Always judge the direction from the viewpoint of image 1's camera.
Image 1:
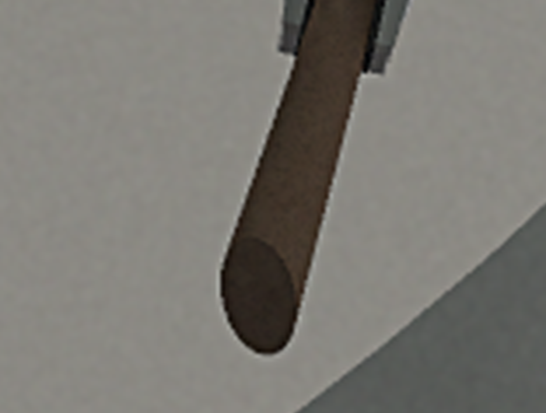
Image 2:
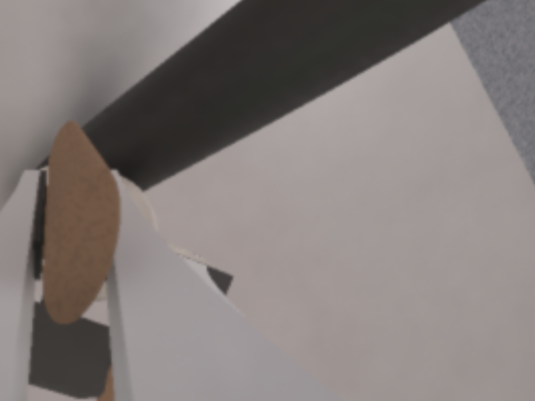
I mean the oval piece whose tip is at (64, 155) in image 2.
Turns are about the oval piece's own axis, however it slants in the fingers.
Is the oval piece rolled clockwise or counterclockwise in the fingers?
counterclockwise

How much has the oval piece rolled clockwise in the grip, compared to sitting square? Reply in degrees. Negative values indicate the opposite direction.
-14

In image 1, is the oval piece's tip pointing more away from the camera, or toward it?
toward
